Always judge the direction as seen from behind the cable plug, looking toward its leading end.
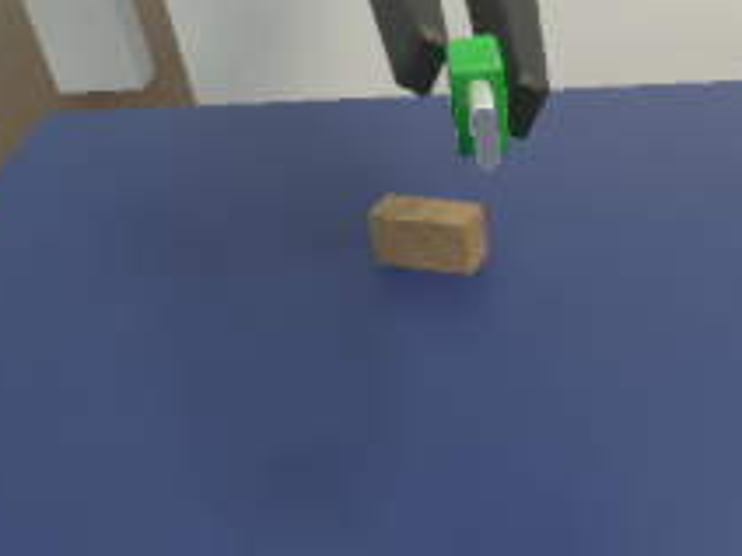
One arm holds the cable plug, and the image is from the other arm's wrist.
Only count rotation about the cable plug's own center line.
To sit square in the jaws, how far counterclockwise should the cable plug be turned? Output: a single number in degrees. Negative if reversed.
31
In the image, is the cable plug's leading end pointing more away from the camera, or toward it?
toward
